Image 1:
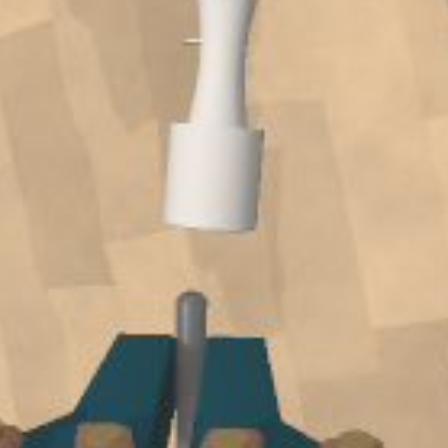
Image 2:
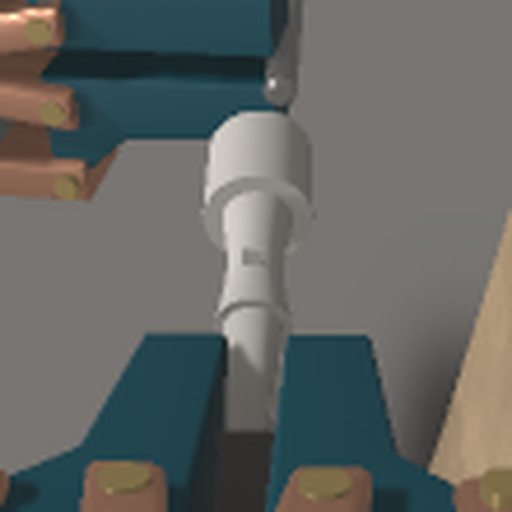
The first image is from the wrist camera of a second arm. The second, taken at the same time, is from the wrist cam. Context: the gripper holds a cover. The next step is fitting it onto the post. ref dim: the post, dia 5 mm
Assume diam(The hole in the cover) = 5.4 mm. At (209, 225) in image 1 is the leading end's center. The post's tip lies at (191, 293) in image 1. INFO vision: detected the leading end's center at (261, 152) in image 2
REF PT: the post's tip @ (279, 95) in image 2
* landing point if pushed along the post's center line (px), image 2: (265, 111)
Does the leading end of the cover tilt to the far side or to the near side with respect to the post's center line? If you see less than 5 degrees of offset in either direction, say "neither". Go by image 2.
neither
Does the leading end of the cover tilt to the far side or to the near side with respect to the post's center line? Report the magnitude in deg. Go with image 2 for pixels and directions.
3 degrees to the near side
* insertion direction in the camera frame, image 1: [-0.02, 0.99, 0.15]
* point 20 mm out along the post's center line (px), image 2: (272, 168)
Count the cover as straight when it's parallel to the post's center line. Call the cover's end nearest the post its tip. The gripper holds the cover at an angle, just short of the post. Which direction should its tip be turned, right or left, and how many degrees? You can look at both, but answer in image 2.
Right, 2 degrees
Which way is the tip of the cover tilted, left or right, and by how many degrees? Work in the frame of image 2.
Left, 2 degrees
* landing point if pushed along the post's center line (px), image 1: (208, 296)
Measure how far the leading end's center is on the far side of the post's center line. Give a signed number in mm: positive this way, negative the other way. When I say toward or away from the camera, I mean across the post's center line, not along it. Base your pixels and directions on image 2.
+3.2
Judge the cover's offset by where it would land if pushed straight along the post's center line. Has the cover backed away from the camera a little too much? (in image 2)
Yes
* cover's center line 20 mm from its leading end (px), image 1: (219, 97)
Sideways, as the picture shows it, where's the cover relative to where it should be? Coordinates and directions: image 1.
Too far right
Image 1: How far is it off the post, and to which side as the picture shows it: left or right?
2.7 mm to the right
